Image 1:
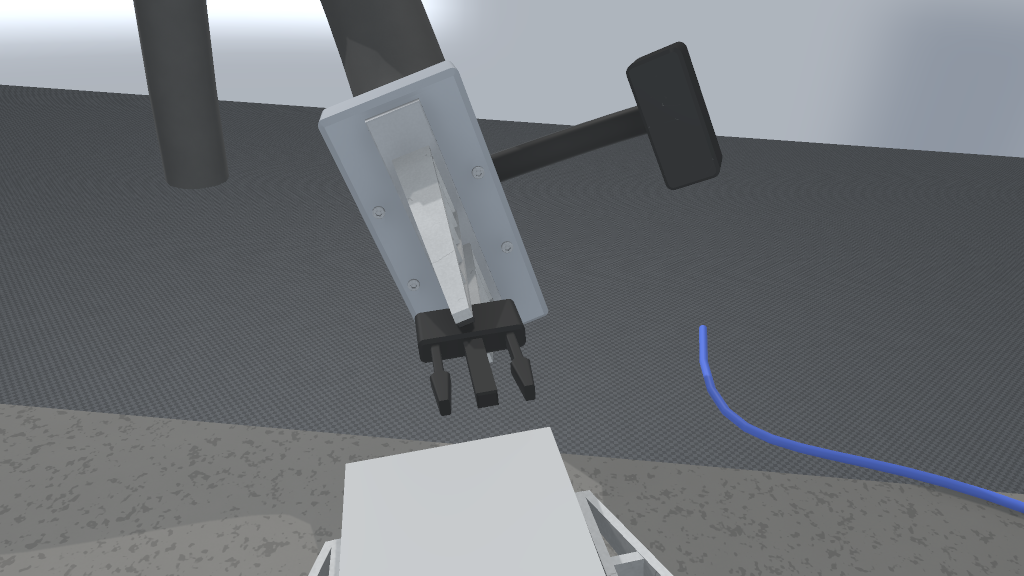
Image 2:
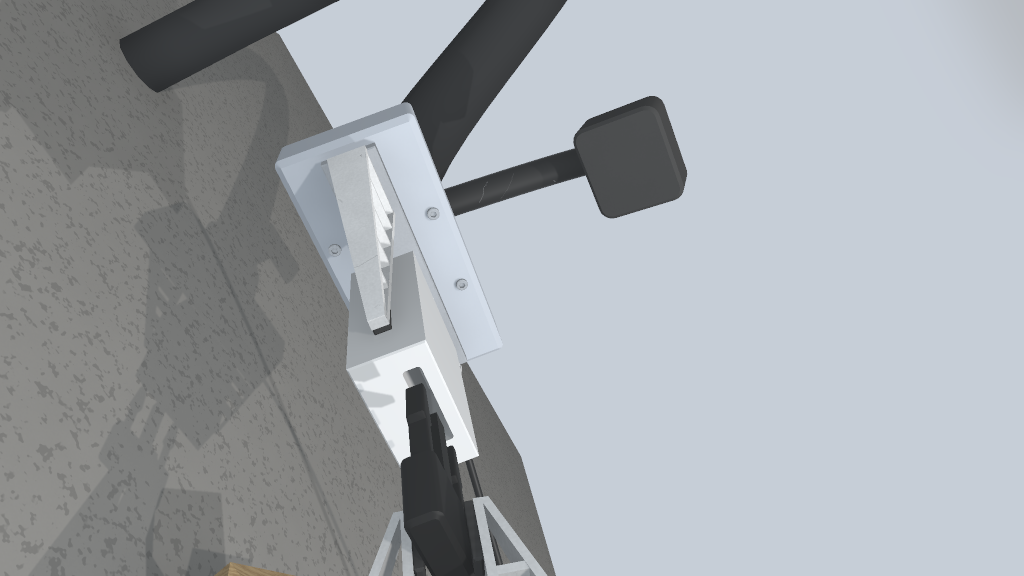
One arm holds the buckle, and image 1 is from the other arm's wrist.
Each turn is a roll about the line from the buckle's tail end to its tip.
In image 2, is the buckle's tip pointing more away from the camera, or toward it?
away
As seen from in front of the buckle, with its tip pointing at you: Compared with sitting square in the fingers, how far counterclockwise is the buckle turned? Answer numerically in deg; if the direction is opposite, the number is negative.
-15
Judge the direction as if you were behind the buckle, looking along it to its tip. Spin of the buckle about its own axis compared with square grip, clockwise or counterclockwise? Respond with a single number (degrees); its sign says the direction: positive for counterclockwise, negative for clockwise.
15
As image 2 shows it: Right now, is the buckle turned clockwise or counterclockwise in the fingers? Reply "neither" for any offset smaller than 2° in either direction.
counterclockwise
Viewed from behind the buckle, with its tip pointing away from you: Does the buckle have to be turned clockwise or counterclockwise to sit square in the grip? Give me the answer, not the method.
clockwise
